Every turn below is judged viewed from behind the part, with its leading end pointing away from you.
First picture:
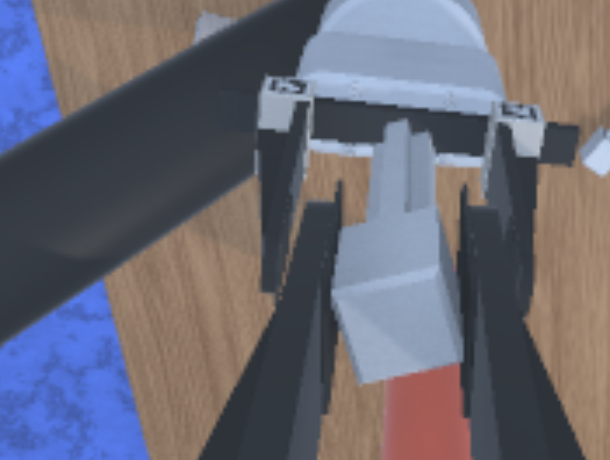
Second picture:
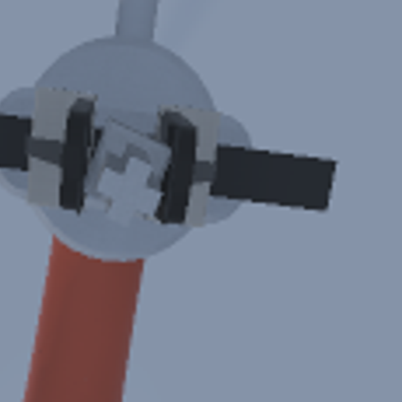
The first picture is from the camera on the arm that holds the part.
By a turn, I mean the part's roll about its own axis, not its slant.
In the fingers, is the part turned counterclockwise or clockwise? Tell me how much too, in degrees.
Counterclockwise, 16.4°
